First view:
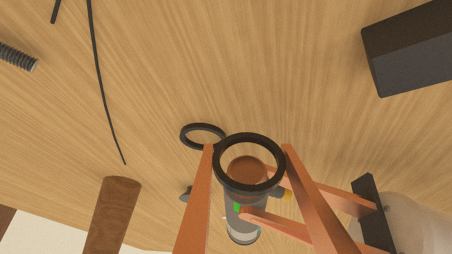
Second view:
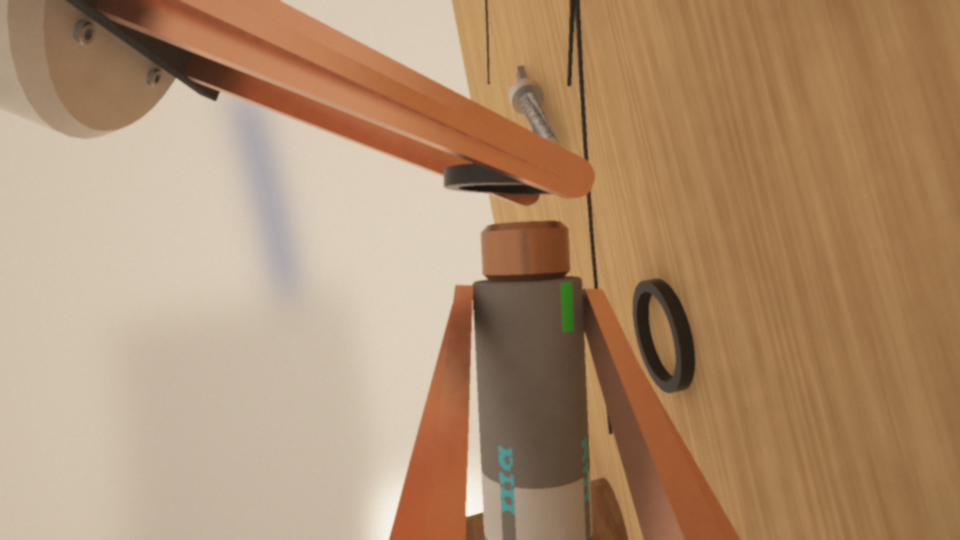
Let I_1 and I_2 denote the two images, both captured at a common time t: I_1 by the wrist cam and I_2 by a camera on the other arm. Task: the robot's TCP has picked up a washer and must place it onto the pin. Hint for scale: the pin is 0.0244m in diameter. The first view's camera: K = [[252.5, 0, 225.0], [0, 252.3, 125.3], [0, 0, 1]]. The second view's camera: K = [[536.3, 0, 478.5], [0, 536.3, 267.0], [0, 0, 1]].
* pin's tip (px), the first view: [247, 170]
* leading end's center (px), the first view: [248, 164]
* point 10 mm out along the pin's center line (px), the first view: [247, 161]
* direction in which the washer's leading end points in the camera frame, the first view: [-0.02, 0.70, 0.72]
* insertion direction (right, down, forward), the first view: [0.04, 0.65, 0.76]
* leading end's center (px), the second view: [516, 189]
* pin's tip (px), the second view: [523, 223]
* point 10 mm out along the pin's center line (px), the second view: [522, 187]
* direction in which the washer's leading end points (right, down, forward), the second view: [-0.02, 1.00, 0.07]
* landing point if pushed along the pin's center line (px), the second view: [518, 223]
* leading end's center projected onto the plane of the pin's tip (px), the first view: [247, 172]

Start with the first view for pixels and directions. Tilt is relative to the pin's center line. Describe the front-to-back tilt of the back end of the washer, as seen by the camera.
Leaning away from the camera

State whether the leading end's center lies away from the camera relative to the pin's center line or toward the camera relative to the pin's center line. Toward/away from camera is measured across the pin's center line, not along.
toward

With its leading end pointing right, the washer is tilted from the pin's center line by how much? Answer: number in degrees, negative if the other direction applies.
-3

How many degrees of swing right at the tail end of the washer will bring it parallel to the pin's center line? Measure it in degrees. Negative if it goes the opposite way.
-3

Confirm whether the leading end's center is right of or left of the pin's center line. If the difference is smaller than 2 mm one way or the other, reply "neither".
neither
